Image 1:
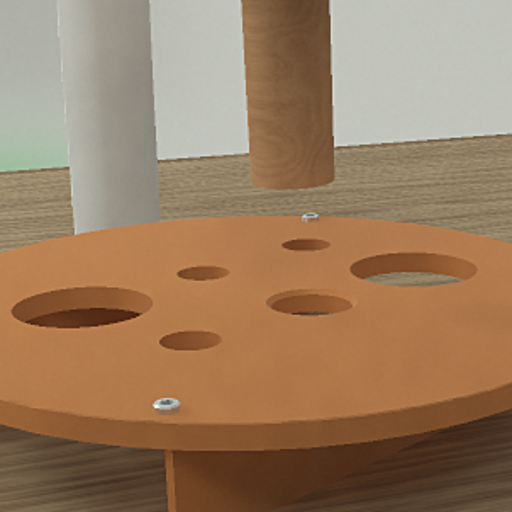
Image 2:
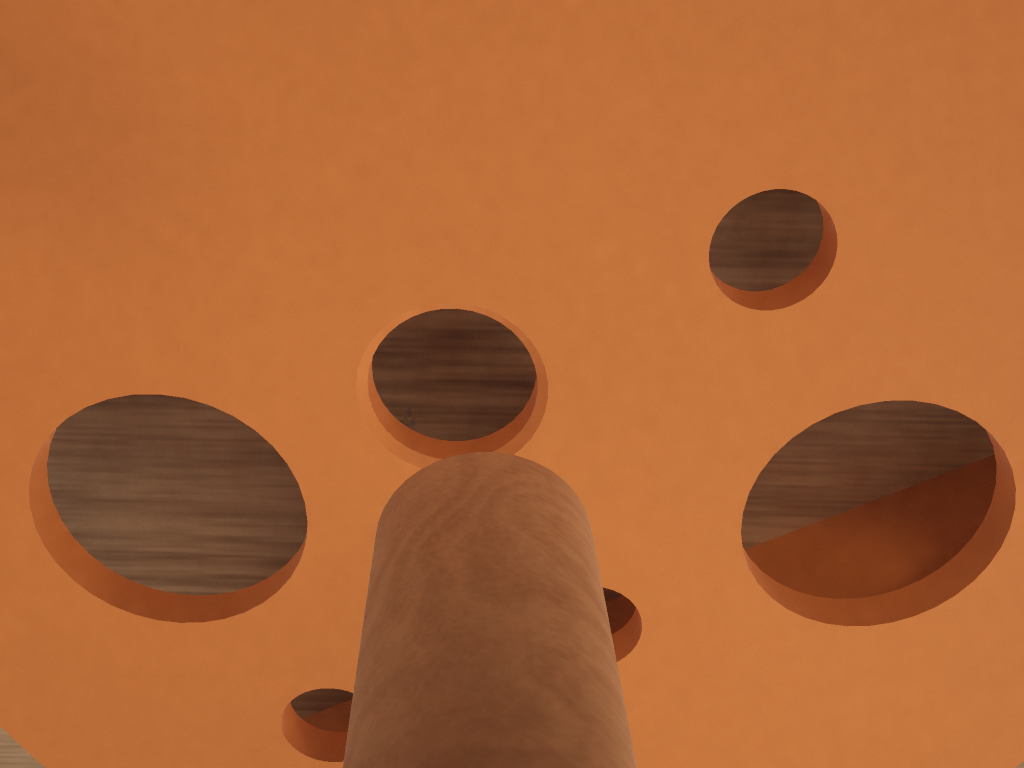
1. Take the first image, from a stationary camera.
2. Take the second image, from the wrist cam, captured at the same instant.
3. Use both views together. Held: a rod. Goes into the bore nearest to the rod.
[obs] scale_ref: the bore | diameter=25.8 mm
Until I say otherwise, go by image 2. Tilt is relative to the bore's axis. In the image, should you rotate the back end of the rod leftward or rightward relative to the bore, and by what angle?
Leftward, 2°
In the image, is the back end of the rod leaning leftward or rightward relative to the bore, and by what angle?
Rightward, 2°
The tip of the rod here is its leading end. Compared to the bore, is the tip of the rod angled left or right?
Left.
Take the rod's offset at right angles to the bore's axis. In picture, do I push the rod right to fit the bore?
No
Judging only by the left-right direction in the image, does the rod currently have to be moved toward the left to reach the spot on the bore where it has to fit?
Yes
